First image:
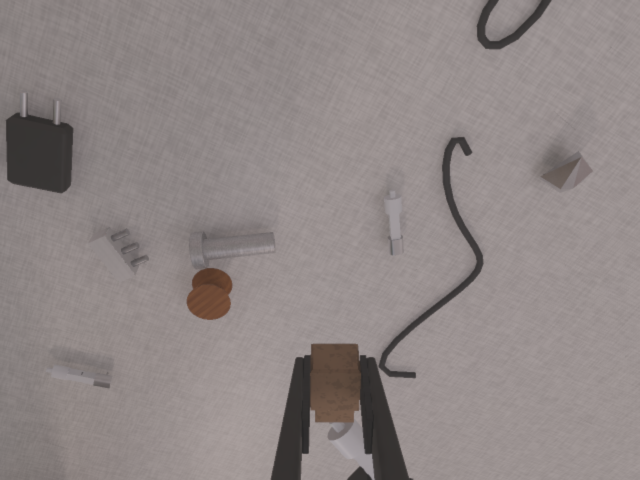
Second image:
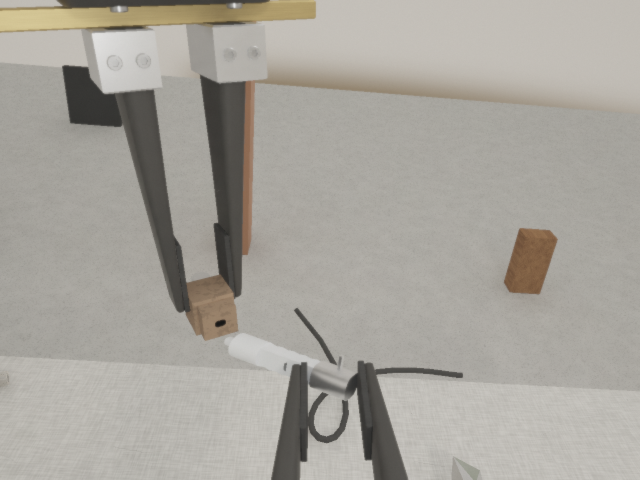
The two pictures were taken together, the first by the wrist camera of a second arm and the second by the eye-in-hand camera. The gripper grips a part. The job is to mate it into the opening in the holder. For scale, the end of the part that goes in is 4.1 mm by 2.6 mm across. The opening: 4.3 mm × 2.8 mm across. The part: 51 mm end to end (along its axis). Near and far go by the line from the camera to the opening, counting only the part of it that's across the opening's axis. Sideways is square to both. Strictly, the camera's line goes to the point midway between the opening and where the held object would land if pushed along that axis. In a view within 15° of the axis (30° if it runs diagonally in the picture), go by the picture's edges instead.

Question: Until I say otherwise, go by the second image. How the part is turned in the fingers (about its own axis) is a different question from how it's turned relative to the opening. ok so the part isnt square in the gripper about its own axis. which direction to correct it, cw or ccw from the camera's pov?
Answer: ccw
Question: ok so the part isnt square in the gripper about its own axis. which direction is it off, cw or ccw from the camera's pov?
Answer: cw
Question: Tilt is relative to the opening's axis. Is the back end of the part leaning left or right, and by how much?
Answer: Right, 31.2°
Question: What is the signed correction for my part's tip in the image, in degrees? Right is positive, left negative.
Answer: 31.2°
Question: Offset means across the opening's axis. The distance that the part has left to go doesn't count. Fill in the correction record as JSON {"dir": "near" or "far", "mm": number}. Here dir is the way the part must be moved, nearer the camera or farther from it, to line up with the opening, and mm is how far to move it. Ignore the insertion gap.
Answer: {"dir": "near", "mm": 2.6}
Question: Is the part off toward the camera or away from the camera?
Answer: away from the camera
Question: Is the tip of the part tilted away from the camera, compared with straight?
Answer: No
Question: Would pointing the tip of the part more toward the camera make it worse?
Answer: Yes
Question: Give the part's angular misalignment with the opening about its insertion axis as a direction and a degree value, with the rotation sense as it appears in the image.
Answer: clockwise 19.4 deg
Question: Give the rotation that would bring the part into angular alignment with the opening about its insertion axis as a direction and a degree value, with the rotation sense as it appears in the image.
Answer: anticlockwise 19.4 deg
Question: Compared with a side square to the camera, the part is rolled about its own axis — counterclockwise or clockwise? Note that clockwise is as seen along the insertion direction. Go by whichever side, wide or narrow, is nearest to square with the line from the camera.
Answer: counterclockwise
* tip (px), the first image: [333, 419]
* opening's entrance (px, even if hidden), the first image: [334, 409]
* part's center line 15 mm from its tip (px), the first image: [355, 444]
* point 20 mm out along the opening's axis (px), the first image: [333, 449]
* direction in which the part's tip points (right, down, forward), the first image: [-0.55, -0.74, -0.39]
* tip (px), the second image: [227, 340]
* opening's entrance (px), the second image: [220, 323]
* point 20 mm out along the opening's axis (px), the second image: [238, 353]
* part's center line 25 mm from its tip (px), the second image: [285, 361]
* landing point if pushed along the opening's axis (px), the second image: [220, 329]
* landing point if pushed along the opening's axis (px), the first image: [333, 403]
